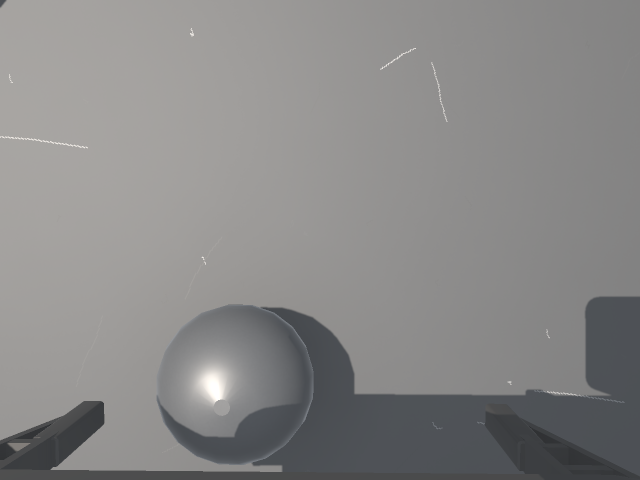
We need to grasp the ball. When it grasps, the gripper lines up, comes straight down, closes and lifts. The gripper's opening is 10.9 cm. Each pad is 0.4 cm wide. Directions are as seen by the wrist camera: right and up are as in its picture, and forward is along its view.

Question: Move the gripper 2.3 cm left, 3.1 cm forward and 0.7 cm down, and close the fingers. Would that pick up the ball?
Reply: Yes.

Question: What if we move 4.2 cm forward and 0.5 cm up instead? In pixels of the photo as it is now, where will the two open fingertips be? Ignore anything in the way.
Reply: (149, 362) and (450, 364)

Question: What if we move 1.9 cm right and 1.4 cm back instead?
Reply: (156, 430) and (575, 433)
